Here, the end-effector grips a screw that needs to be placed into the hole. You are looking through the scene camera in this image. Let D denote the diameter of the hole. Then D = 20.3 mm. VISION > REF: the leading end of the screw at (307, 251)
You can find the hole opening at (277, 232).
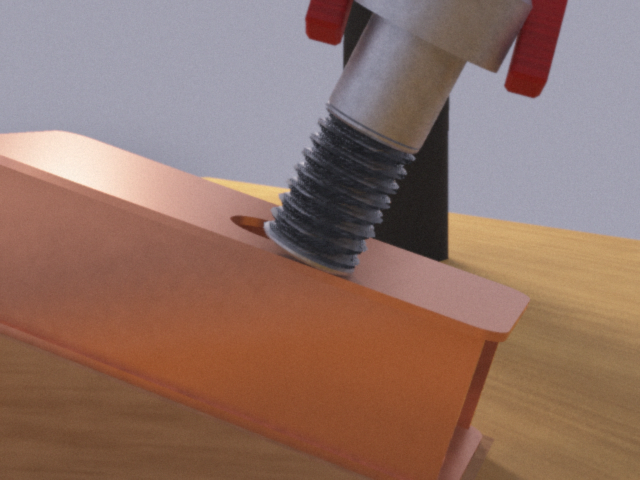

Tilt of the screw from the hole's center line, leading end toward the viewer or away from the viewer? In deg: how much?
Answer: away, 3°
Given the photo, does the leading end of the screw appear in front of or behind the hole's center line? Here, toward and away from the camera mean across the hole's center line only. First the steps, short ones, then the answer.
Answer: Leading end at (307, 251), hole at (277, 232)
Gap along the axis ≈ 1.8 mm
Pushed straight in, it lands at (304, 260)
Its miss has a component of 18.7 px toward the viewer
Scale that way ≈ 0.95 px/mm
Offset = 18.7 / 0.95 = 19.7 mm
So: in front
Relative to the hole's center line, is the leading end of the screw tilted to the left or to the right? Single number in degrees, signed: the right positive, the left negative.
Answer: -10
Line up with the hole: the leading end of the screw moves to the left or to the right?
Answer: left
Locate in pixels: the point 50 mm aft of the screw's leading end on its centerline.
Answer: (431, 15)
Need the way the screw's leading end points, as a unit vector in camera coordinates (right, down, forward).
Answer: [-0.45, 0.86, 0.22]
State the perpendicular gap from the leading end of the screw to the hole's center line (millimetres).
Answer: 20.8 mm
